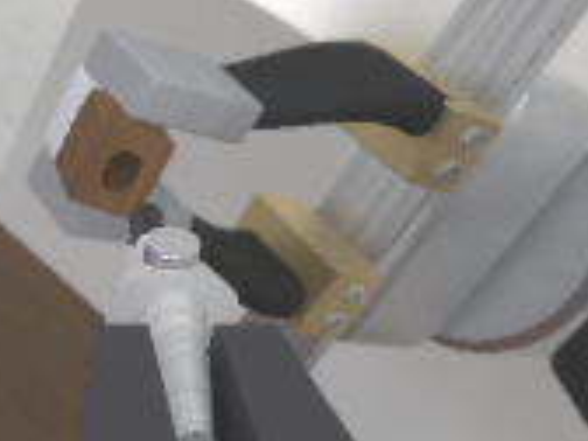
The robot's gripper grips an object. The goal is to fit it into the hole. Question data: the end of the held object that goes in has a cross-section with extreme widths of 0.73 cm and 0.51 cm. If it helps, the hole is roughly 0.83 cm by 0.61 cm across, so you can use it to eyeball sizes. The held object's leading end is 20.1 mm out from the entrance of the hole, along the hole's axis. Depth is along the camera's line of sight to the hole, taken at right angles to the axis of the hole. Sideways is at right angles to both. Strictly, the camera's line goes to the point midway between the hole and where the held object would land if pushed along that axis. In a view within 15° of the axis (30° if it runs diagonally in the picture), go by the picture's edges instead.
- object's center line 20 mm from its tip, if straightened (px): [181, 296]
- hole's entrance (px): [120, 172]
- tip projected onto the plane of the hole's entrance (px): [117, 160]

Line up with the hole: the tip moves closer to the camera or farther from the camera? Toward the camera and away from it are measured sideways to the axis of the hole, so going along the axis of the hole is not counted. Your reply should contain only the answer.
farther

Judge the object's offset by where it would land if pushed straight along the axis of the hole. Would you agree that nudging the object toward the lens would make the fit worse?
Yes
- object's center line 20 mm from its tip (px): [162, 303]
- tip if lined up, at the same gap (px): [150, 234]

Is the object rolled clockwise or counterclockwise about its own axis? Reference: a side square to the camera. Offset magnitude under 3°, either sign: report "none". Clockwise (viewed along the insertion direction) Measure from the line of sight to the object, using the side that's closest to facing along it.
clockwise

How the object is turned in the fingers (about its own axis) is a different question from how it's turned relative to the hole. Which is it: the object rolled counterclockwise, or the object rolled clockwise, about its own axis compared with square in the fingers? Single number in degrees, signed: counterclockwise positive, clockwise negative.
-1

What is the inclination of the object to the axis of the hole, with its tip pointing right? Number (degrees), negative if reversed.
8

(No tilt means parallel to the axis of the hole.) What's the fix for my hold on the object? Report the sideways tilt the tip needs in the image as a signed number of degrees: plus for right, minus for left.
-8°

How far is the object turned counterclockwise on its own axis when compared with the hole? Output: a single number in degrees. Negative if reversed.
23

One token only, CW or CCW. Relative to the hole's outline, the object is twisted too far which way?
CCW
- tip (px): [146, 221]
